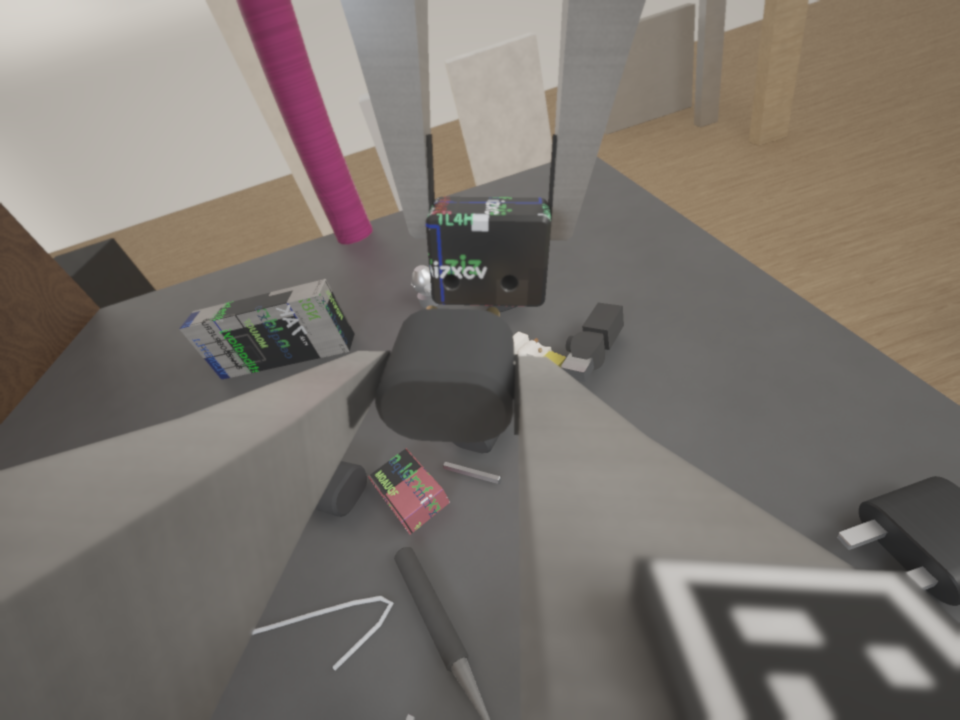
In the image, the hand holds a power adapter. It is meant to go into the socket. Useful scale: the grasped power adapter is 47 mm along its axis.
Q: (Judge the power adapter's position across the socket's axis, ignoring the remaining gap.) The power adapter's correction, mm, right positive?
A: 4.1 mm
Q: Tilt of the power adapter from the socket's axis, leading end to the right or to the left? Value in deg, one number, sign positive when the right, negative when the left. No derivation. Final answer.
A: 0
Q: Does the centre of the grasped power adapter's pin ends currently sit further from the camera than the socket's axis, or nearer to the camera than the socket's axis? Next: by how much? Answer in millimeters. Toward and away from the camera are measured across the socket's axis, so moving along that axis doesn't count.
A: 6.0 mm further
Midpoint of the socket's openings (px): [480, 282]
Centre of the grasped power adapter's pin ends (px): [462, 311]
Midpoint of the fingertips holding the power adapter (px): [452, 364]
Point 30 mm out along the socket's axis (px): [473, 332]
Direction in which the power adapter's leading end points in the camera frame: [0.07, -0.59, 0.81]
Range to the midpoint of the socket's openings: 15.5 cm
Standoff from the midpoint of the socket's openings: 9.9 mm
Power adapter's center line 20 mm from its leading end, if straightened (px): [455, 347]
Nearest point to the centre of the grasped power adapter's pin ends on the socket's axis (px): [478, 297]
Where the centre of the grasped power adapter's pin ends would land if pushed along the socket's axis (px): [465, 296]
